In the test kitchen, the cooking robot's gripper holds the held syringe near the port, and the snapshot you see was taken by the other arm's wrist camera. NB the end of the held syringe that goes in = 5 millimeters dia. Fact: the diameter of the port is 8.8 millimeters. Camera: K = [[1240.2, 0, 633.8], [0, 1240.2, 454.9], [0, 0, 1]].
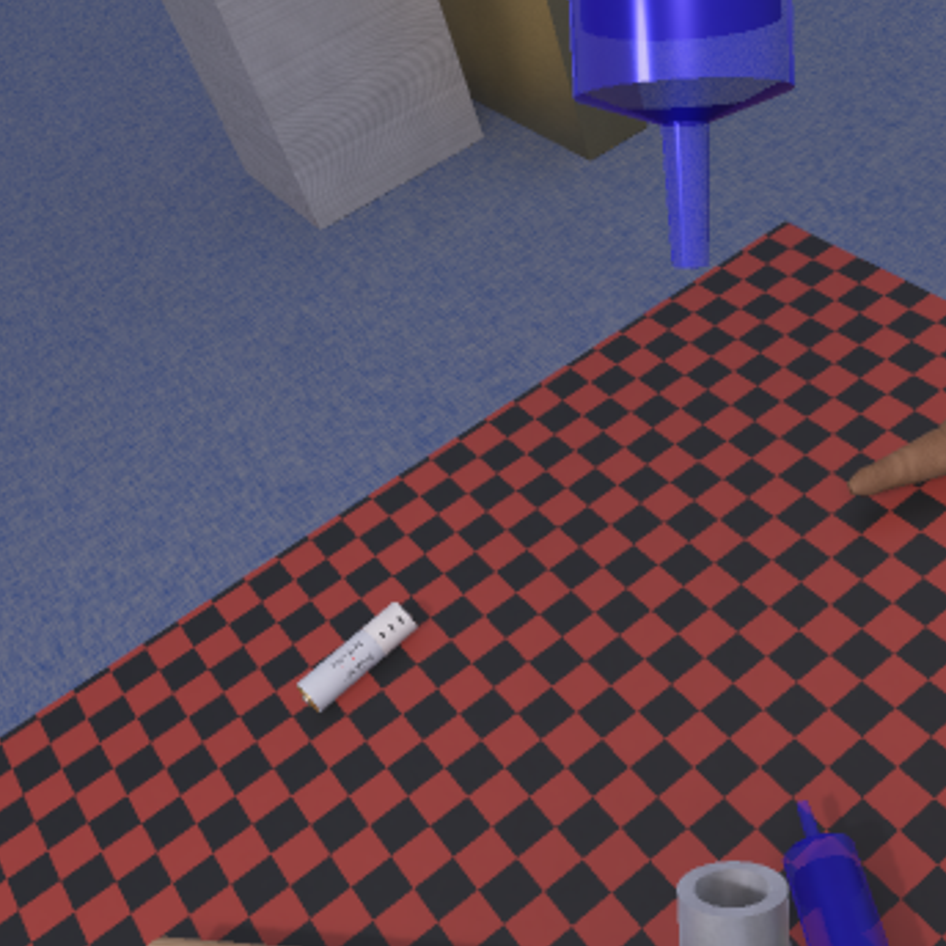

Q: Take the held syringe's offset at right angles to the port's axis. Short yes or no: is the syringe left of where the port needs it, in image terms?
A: Yes
